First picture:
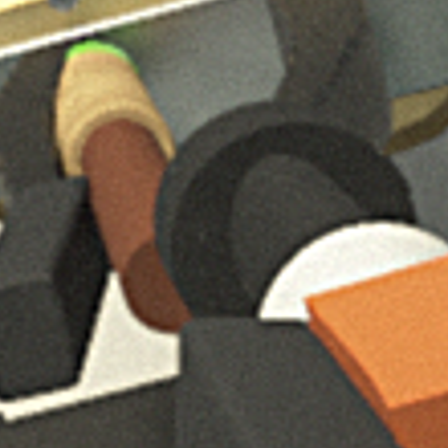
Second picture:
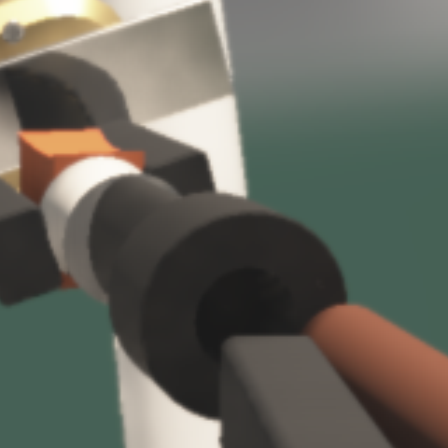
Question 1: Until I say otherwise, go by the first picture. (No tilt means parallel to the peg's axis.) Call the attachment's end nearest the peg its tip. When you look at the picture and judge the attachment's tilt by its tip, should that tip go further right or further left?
The tip should go further right.
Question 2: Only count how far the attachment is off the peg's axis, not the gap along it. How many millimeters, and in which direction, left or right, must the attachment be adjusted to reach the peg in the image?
9 mm, left
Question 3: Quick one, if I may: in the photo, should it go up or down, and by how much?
Down, 7 mm
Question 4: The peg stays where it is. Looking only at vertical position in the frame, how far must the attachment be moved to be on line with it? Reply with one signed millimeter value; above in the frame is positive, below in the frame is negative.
-7 mm
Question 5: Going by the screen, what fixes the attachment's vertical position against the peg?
Bring it lower
